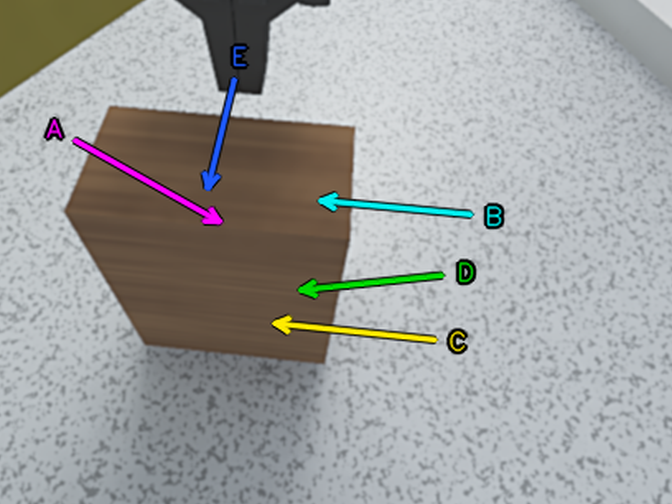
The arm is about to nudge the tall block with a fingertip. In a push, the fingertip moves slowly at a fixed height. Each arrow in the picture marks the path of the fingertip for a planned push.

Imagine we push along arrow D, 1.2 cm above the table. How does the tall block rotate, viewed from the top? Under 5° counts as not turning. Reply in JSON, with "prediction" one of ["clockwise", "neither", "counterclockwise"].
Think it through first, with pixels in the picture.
The push goes from (441, 275) to (301, 289).
In the picture, it goes mostly left.
The center of mass is at (232, 253). Projected to the push's height, it's at (239, 297).
The push's line passes through the center of mass.
Pushing left, through the center of mass, slides it with almost no turn.
Answer: {"prediction": "neither"}
